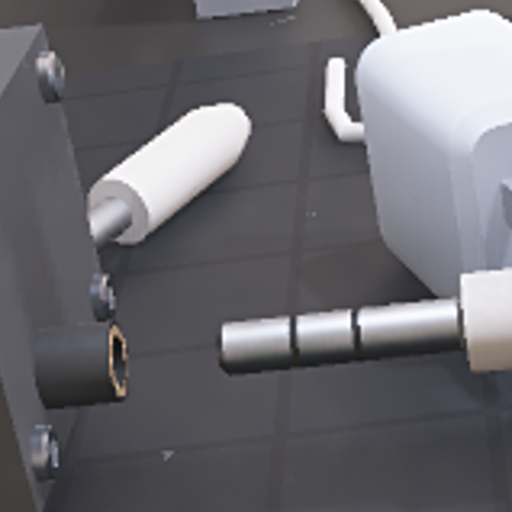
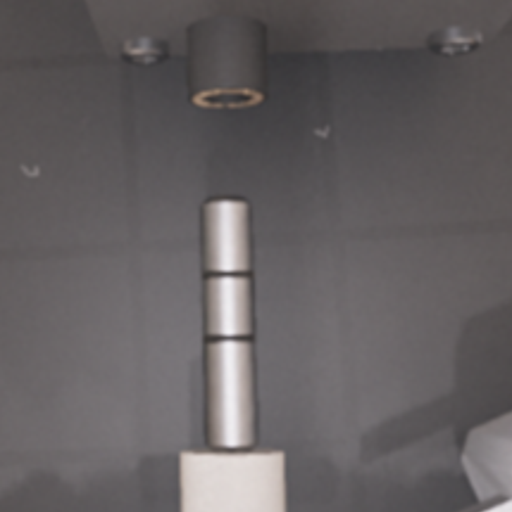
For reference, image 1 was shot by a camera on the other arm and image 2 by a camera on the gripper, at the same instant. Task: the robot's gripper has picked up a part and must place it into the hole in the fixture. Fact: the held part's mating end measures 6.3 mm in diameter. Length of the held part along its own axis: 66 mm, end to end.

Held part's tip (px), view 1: (219, 350)
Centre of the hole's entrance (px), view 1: (118, 361)
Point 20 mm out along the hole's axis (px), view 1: (281, 343)
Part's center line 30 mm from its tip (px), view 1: (467, 323)
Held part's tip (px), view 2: (225, 198)
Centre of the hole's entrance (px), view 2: (227, 98)
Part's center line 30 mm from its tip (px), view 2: (231, 451)
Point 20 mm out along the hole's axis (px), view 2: (231, 258)
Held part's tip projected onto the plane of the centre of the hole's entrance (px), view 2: (223, 98)
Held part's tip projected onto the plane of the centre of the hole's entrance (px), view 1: (117, 361)

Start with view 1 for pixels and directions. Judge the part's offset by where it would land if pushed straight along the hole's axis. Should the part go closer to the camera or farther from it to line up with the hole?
Farther

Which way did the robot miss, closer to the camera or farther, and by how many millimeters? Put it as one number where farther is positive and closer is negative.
-0.6 mm
